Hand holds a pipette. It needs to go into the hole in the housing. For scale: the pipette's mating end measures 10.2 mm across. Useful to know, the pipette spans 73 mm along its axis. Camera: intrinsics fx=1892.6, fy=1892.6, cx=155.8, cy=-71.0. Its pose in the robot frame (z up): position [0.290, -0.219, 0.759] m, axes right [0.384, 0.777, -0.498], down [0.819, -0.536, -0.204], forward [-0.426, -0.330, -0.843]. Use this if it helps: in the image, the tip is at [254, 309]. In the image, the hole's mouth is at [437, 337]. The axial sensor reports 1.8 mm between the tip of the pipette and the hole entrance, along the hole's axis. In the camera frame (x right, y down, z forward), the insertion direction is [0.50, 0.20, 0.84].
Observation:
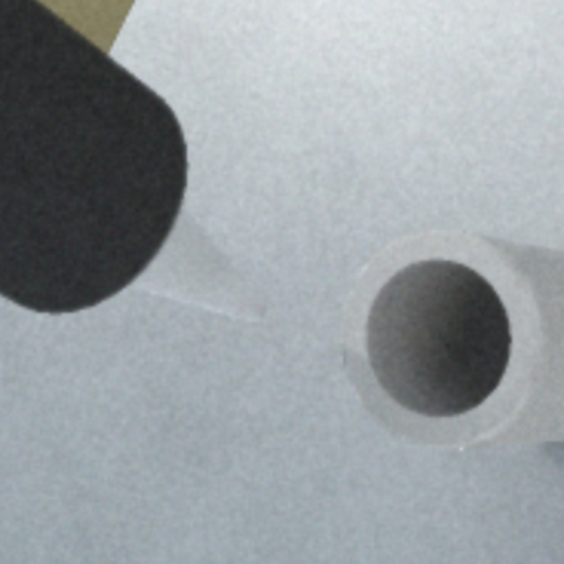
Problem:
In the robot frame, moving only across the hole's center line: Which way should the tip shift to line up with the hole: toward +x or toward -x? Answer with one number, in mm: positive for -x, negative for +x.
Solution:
-8.5
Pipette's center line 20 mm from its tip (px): [121, 220]
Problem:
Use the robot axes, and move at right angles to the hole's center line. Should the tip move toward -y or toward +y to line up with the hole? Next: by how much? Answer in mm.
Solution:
+y, 12.1 mm
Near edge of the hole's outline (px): [511, 342]
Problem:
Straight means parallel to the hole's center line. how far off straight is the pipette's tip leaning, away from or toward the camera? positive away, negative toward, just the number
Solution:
-4°
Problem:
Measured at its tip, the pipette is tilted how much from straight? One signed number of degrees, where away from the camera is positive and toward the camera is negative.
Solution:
-4°
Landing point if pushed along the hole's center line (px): [265, 310]
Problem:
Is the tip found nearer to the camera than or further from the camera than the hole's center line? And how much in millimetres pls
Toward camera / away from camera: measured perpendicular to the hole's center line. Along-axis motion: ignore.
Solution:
Further, 14.7 mm
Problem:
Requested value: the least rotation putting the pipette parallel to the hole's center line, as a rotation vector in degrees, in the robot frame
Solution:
[5, 16, 0]
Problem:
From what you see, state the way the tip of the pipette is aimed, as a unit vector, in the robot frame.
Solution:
[0.27, -0.08, -0.96]
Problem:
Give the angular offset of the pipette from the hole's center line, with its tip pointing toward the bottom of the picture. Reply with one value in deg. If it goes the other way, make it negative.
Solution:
16
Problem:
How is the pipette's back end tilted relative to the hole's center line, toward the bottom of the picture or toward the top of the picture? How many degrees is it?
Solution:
Up, 16 degrees
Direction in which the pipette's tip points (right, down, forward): [0.52, 0.47, 0.72]
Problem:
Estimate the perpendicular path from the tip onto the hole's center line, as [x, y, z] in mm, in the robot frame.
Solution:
[8.5, 12.1, 0.0]
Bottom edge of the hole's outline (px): [434, 417]
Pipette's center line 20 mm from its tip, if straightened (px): [125, 299]
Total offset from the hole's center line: 14.8 mm
